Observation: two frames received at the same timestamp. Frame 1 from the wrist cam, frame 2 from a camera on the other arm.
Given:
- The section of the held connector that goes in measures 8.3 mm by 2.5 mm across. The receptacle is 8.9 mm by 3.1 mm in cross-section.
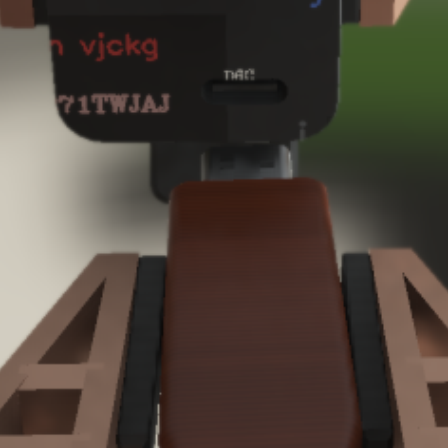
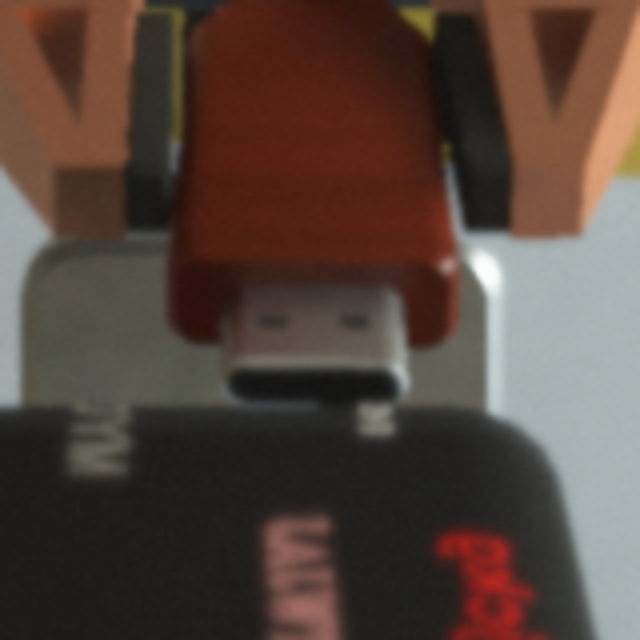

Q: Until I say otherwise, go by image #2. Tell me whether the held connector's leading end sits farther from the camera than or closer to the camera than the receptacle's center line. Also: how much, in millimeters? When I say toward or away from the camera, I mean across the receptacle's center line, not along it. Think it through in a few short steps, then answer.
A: Tip at (313, 385), receptacle at (319, 534)
Gap along the axis ≈ 10.8 mm
Pushed straight in, it lands at (325, 530)
Its miss has a component of 3.5 px closer to the camera
Scale that way ≈ 20.65 px/mm
Offset = 3.5 / 20.65 = 0.2 mm
Final answer: 0.2 mm closer
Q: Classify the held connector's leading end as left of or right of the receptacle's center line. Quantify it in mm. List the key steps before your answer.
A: Tip at (313, 385), receptacle at (319, 534)
Gap along the axis ≈ 10.8 mm
Pushed straight in, it lands at (325, 530)
Its miss has a component of 5.8 px right
Scale that way ≈ 24.91 px/mm
Offset = 5.8 / 24.91 = 0.2 mm
Final answer: 0.2 mm right
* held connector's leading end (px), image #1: (246, 155)
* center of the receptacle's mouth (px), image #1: (244, 91)
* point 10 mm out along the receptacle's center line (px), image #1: (243, 148)
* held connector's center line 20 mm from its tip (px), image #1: (253, 303)
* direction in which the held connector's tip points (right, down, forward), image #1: [-0.07, -0.42, 0.90]
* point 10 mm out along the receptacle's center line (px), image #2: (309, 399)
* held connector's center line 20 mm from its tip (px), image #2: (310, 176)
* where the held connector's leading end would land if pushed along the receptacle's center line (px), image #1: (246, 93)
